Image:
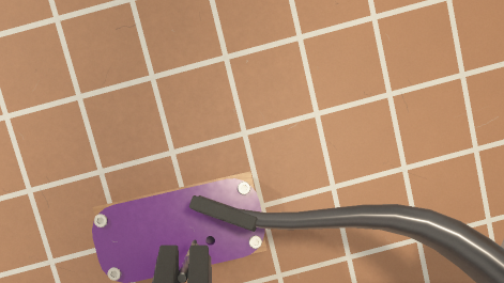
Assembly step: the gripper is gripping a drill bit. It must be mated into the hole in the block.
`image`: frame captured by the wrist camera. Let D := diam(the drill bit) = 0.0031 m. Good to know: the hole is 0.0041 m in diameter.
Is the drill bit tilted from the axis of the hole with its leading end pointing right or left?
Right

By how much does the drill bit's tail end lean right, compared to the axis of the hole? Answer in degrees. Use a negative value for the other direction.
-4

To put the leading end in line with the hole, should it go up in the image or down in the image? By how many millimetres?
Down, 1 mm

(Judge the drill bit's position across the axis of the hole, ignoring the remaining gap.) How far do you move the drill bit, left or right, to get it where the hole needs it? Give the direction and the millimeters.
6 mm right

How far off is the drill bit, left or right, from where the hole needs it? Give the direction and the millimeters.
6 mm left

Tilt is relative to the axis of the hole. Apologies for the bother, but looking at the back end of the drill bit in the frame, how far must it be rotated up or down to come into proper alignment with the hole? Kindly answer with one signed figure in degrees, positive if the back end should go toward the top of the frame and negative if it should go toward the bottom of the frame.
+7°

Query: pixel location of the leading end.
[195, 243]

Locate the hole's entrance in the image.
[210, 240]

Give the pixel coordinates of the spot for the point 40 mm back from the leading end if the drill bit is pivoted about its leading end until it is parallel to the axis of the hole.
[195, 252]

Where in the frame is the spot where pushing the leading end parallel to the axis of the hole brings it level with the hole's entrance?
[195, 239]
